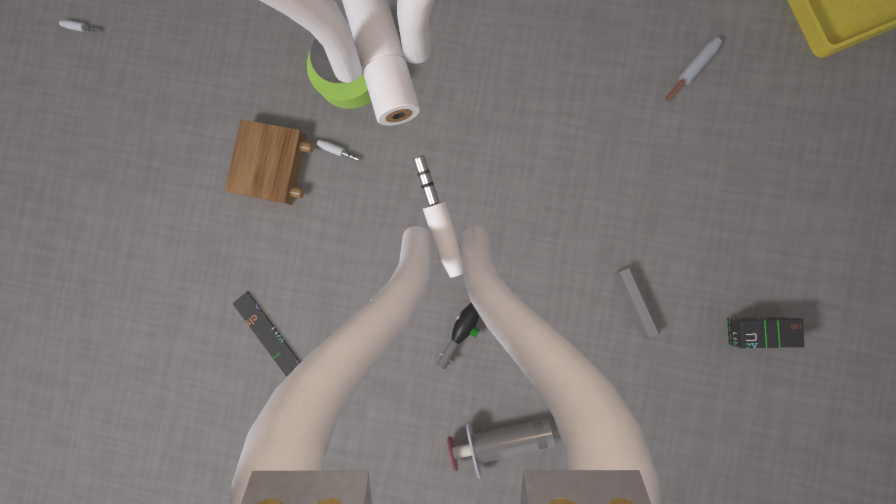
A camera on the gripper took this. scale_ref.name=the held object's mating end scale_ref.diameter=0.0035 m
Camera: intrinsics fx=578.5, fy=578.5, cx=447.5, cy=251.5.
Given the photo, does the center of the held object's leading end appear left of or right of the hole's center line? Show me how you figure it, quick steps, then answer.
Leading end at [418, 156], hole at [399, 115]
Gap along the axis ≈ 13.8 mm
Pushed straight in, it lands at [404, 110]
Its miss has a component of 6.6 px right
Scale that way ≈ 3.57 px/mm
Offset = 6.6 / 3.57 = 1.8 mm
Final answer: Right

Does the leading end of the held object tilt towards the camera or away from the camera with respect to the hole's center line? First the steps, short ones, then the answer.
If it were straight, the held object would be seen about 71° from end-on
It's seen about 88° from end-on
Its rear end leans 88 - 71 = 17° away from the camera, so its leading end points towards the camera
Final answer: Towards

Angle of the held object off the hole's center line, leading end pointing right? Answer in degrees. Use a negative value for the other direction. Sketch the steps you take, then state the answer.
Leading end at [418, 156]
30 mm back along its center line: [451, 258]
If it were straight, that would be at [448, 260]
The difference has a component of 3.5 px right
At about 3.64 px/mm, that's 3.5 / 3.64 = 1.0 mm
Its rear end leans asin(1.0 / 30) = 2° that way, so its leading end points left
Final answer: -2

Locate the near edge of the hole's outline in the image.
[398, 113]

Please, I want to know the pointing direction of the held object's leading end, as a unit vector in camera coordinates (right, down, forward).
[-0.31, -0.94, -0.14]

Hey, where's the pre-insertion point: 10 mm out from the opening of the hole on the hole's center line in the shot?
[408, 148]
